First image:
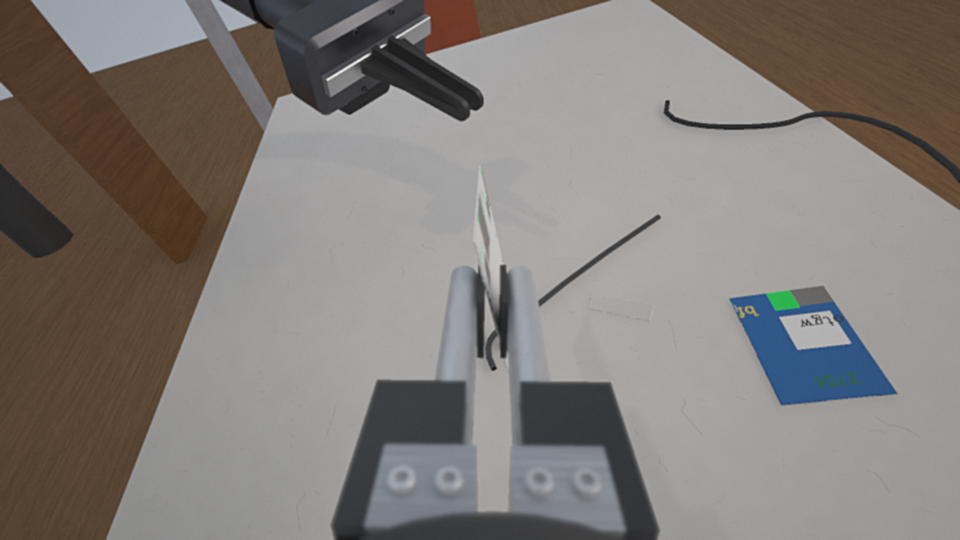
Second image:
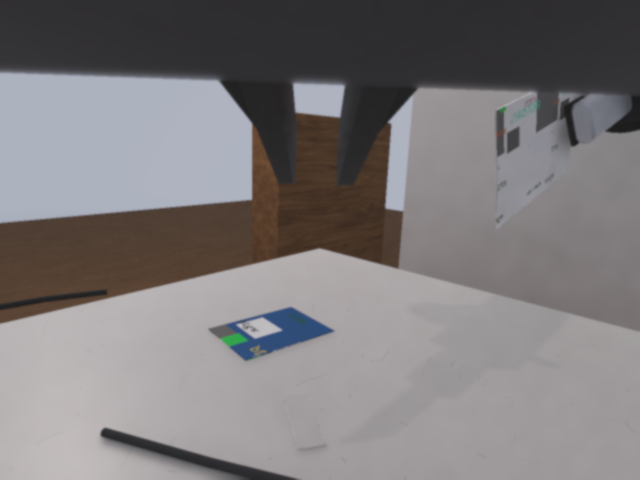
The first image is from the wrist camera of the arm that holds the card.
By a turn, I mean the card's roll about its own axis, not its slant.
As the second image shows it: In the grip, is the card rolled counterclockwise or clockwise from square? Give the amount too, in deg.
Clockwise, 13°
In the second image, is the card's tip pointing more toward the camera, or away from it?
Toward
